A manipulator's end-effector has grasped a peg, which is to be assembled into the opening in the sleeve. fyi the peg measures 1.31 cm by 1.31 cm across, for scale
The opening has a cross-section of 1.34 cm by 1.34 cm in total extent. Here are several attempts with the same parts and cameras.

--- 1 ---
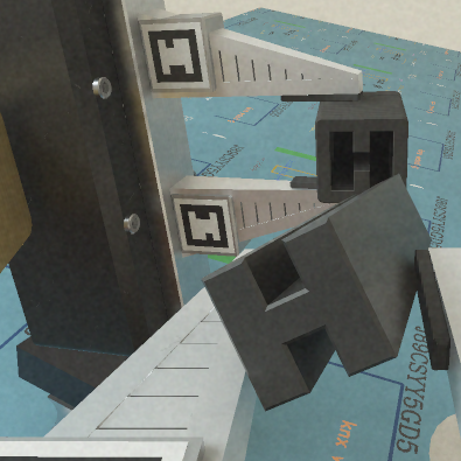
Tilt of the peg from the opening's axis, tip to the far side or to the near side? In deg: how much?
far side, 18°
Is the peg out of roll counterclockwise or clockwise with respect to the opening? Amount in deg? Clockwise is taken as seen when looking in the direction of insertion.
counterclockwise, 28°
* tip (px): [382, 221]
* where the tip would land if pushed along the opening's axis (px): [378, 175]

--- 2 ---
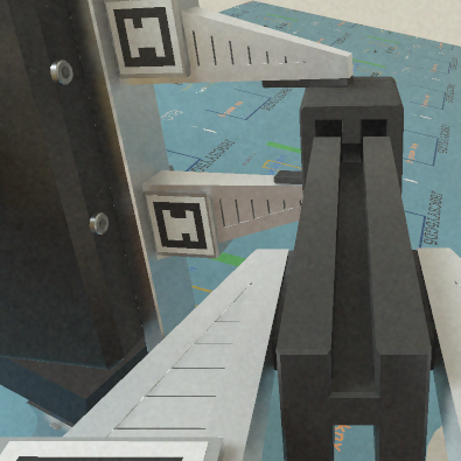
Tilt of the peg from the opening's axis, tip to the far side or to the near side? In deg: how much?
0°
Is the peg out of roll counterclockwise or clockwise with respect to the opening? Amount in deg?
0°
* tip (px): [352, 171]
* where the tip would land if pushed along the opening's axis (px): [351, 153]

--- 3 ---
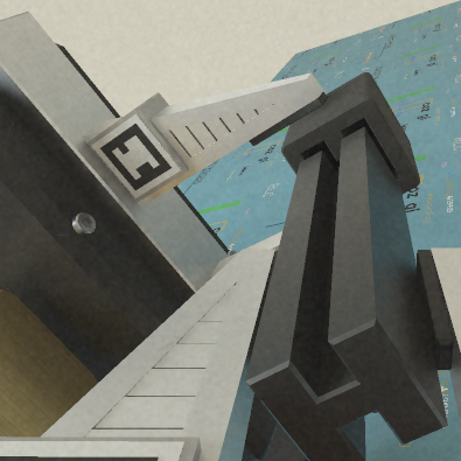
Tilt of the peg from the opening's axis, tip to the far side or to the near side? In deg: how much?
0°
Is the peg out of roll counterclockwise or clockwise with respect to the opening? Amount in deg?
0°
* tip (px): [350, 174]
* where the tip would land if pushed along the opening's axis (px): [350, 166]

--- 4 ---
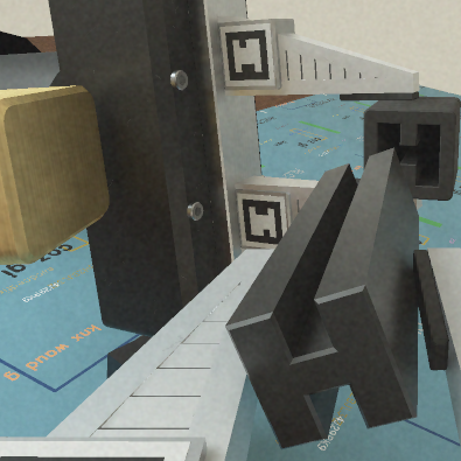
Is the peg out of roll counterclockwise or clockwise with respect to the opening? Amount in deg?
counterclockwise, 21°
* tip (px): [372, 192]
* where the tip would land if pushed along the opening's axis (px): [391, 163]
